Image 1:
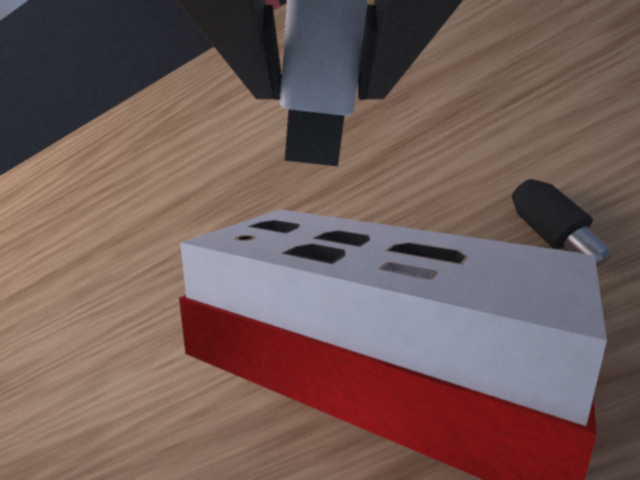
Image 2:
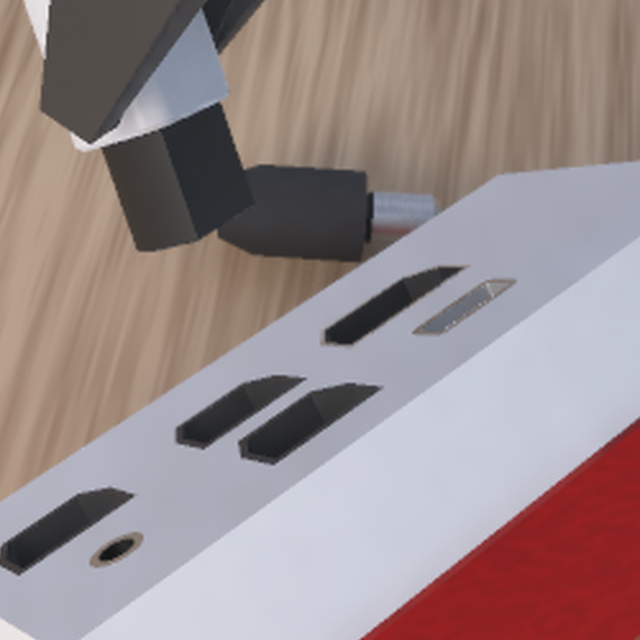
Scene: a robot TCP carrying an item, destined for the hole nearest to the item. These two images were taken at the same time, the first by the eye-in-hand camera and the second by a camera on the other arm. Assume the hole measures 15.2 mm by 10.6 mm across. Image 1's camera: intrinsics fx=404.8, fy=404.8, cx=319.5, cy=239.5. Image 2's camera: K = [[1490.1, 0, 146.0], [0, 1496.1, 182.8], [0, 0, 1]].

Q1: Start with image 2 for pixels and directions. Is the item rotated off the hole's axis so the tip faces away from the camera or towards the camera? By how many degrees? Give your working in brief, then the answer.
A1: If it were straight, the item would be seen about 79° from end-on
It's seen about 82° from end-on
Its tail end leans 82 - 79 = 3° away from the camera, so its tip points towards the camera
Answer: 3° towards

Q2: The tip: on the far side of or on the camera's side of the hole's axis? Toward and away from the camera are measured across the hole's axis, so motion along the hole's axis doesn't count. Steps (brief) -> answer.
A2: Image 2: tip at [193, 231], hole at [301, 420]
Image 1: tip at [311, 160], hole at [317, 252]
Let g be the gap along the axis, d the offset away from image 2's camera, and s the offset to the right in image 2
s ≈ -1.8 mm
In image 2 it looks 25.1 mm out along the axis: 0.94 g + 0.33 d = 25.1
In image 1 it looks -1.5 mm across the axis (right is positive): 0.84 d + 0.55 s = -1.5
Solving: g = 26.9 mm, d = -0.6 mm
Answer: Camera's side

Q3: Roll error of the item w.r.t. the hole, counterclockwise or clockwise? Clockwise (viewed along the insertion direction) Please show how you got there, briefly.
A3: Across its tip, its midline runs from [159, 240] to [228, 222]
Matched to the hole, that would run from [174, 232] to [213, 230]
So it's rolled about 31° counterclockwise
Answer: Counterclockwise

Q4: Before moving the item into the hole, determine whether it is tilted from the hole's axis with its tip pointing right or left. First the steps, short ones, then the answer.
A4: Tip at [193, 231]
10 mm back along its center line: [165, 151]
If it were straight, that would be at [156, 155]
The difference has a component of 10.1 px right
At about 8.57 px/mm, that's 10.1 / 8.57 = 1.2 mm
Its tail end leans asin(1.2 / 10) = 7° that way, so its tip points left
Answer: Left
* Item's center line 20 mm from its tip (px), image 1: [319, 84]
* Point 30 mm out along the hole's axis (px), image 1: [317, 149]
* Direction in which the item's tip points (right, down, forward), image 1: [-0.11, 0.92, 0.37]
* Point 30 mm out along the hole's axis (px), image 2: [194, 199]
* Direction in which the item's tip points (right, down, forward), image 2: [0.33, 0.94, 0.10]
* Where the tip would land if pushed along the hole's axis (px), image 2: [289, 428]
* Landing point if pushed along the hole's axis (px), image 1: [312, 251]

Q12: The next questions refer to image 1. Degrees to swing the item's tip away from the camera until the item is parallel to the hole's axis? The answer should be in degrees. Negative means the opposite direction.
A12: -4

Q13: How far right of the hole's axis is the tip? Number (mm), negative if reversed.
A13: -1.5

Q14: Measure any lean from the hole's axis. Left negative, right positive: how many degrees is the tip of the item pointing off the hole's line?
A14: -6°

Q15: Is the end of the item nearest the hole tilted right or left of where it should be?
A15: left
